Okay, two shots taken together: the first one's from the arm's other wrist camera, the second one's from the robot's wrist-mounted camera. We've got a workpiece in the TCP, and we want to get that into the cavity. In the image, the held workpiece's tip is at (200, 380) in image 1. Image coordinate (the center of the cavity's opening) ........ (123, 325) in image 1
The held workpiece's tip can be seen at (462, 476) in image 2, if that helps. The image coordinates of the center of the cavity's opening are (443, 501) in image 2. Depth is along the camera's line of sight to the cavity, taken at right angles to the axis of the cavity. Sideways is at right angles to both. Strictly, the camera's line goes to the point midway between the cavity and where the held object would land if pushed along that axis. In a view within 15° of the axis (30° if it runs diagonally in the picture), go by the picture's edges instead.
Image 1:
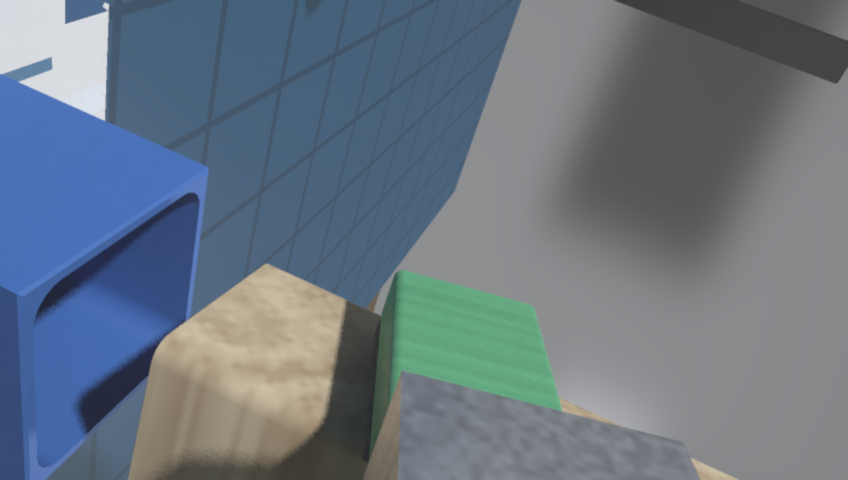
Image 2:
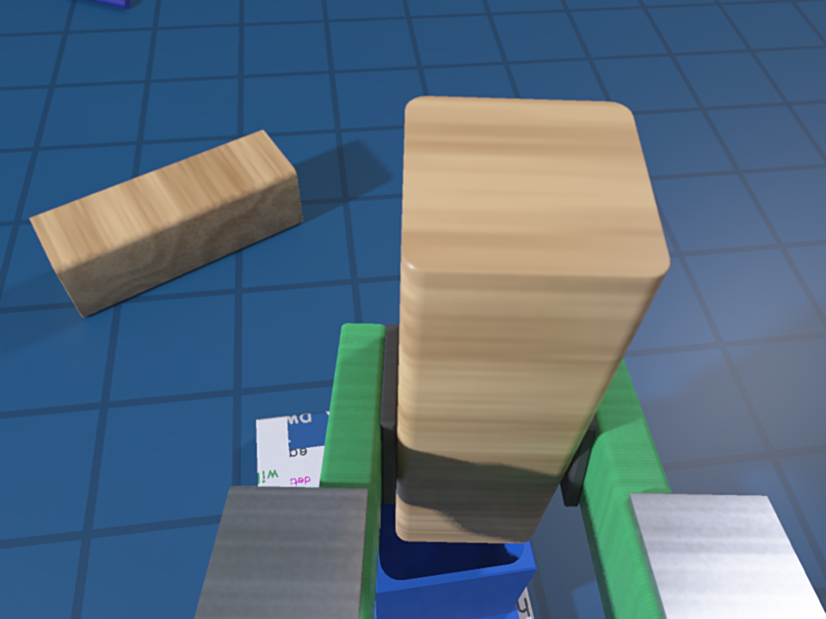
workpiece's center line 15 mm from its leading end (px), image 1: (300, 429)
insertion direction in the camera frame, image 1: [-0.90, -0.40, 0.15]
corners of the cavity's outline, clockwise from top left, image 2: (365, 445), (495, 429), (528, 561), (382, 583)
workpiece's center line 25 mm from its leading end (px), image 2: (474, 421)
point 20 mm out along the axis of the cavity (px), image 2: (450, 463)
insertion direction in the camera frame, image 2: [-0.04, 0.59, 0.81]
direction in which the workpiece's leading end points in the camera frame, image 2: [-0.03, 0.58, 0.81]
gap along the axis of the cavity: 12.0 mm
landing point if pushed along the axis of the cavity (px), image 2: (457, 497)
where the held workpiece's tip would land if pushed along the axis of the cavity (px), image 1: (123, 342)

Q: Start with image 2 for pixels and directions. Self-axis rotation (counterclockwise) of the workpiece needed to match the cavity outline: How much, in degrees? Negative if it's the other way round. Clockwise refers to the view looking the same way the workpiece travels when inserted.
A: 9

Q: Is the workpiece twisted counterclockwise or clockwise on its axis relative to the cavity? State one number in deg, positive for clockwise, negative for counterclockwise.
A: 9

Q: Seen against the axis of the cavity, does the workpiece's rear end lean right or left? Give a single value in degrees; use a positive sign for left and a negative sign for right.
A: 0

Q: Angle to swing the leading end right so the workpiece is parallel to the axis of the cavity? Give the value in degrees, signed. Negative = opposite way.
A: 0

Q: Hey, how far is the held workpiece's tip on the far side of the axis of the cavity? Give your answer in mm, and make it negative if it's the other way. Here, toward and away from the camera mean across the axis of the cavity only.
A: 1.5
